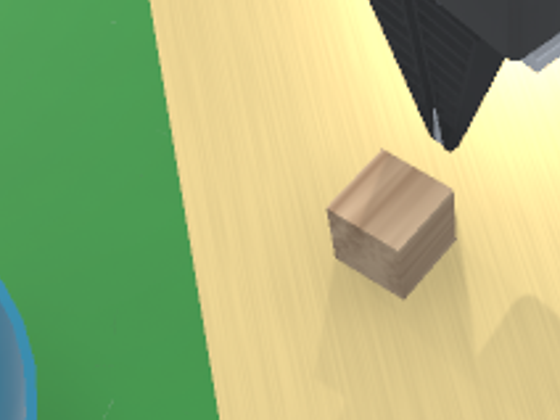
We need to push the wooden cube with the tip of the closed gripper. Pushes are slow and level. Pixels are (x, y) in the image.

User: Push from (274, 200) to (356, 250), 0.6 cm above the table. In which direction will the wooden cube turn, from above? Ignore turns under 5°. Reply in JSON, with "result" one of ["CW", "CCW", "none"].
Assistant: {"result": "CCW"}
